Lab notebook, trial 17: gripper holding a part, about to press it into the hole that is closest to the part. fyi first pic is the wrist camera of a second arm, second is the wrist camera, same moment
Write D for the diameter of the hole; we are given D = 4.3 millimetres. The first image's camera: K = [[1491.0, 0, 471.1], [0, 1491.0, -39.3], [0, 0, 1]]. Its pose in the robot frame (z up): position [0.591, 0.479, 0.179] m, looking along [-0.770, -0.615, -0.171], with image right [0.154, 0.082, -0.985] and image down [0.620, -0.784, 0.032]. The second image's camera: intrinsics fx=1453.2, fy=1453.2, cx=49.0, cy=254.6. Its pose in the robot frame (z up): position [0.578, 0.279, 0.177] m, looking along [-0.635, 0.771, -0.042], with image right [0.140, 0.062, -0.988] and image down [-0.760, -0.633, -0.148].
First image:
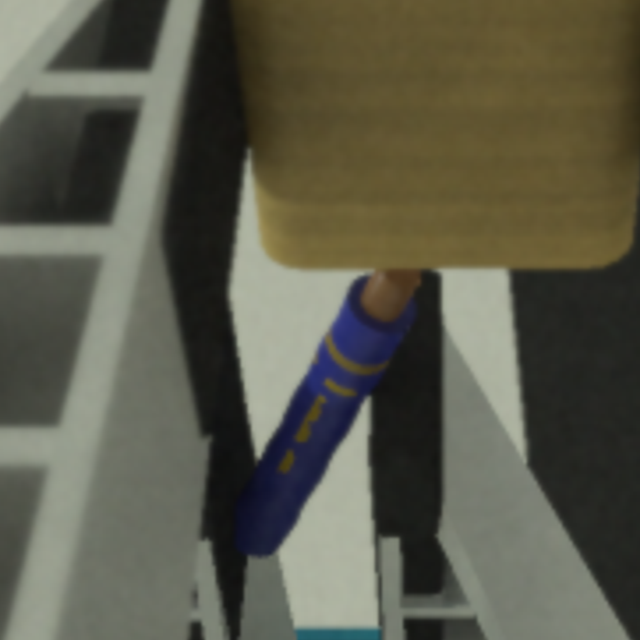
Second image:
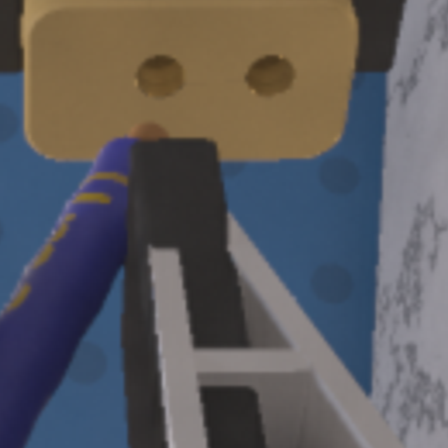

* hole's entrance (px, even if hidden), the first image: (415, 200)
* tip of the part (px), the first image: (400, 269)
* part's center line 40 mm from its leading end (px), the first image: (260, 521)
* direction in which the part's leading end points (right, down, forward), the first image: [0.37, -0.74, -0.55]
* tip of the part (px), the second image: (151, 140)
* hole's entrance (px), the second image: (160, 76)
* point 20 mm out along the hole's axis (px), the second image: (178, 216)
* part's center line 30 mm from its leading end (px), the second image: (19, 365)
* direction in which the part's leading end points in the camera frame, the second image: [0.36, -0.58, 0.74]
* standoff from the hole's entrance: 9.1 mm
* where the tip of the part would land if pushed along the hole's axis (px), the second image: (144, 81)
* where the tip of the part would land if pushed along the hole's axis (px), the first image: (398, 196)
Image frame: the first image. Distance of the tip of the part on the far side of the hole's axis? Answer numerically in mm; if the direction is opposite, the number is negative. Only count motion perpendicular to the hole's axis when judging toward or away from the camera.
+0.5
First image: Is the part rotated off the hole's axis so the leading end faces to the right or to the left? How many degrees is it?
right, 22°
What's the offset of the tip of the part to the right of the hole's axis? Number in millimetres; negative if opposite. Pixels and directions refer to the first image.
-1.4
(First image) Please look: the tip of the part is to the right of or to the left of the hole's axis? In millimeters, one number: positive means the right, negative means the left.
-1.4
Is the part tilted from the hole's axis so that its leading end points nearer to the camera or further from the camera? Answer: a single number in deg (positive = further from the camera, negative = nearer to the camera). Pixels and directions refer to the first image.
+1
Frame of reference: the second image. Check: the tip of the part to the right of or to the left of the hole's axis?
left
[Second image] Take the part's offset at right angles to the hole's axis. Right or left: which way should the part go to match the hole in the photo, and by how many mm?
Right, 1.5 mm
